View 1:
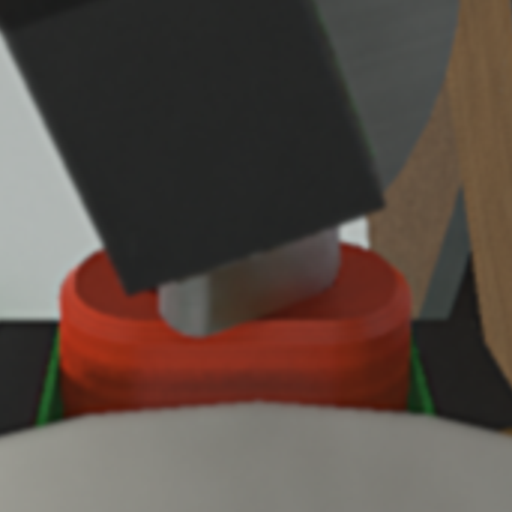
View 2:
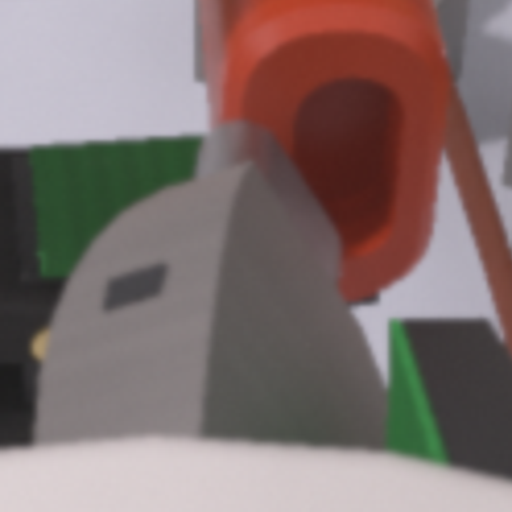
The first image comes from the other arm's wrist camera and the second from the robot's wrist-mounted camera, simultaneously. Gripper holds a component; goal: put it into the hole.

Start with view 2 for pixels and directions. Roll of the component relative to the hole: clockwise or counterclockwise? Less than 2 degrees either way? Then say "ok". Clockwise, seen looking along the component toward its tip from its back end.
counterclockwise
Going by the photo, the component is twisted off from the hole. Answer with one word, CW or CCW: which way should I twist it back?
CW
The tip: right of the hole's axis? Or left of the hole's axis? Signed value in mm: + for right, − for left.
-6
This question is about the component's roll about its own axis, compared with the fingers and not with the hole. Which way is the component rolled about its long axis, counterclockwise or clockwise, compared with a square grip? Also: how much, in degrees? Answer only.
30 degrees counterclockwise
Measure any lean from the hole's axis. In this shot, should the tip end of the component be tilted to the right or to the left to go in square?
It should be tilted to the left.
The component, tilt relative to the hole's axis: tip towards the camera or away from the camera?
away
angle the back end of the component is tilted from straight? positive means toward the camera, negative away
+2°
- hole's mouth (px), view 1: [232, 271]
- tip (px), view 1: [250, 294]
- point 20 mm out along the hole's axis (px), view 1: [233, 74]
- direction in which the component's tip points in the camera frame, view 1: [0.00, 0.90, 0.43]
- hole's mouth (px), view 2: [345, 171]
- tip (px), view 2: [272, 194]
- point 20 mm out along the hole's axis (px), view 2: [374, 354]
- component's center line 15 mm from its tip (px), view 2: [256, 328]
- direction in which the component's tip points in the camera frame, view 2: [0.14, -0.51, 0.85]
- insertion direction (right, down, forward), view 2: [-0.01, -0.52, 0.85]
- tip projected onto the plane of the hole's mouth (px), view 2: [271, 185]
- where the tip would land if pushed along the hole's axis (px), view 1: [250, 304]
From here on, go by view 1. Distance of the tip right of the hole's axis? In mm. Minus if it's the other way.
2
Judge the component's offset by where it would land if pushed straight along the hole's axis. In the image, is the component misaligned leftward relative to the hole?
No
